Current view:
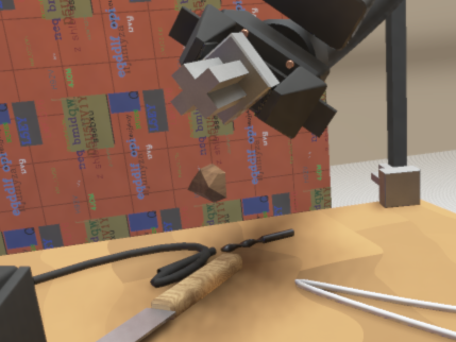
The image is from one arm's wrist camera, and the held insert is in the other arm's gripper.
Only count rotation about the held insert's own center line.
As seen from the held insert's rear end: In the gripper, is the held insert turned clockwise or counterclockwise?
counterclockwise
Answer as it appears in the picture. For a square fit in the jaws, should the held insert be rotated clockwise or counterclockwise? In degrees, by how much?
counterclockwise, 19 deg
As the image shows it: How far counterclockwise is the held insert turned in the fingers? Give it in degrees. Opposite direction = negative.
-19
